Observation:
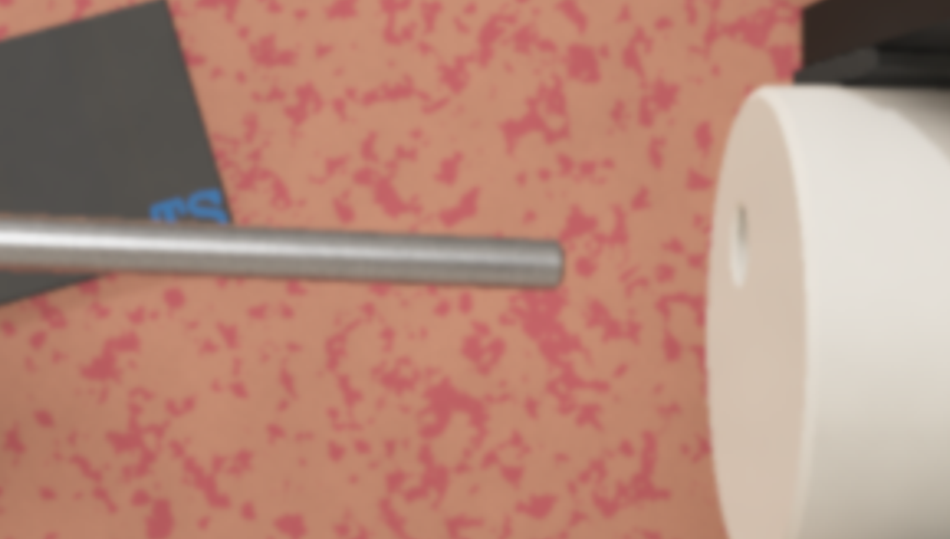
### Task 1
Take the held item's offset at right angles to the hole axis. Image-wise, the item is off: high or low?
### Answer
Low

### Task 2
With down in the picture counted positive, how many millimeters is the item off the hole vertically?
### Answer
1.8 mm

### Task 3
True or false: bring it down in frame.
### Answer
False

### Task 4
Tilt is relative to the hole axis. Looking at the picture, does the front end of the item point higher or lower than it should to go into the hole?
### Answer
lower

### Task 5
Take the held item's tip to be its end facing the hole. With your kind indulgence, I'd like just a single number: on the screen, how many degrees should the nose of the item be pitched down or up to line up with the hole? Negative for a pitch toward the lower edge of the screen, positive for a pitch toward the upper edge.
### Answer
+2°

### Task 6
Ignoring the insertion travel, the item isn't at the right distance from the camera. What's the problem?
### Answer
It's too far from the camera.

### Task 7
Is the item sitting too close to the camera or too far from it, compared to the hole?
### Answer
Too far

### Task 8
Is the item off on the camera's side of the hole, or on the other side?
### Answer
the other side

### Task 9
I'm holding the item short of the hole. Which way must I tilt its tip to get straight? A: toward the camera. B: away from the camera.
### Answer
A
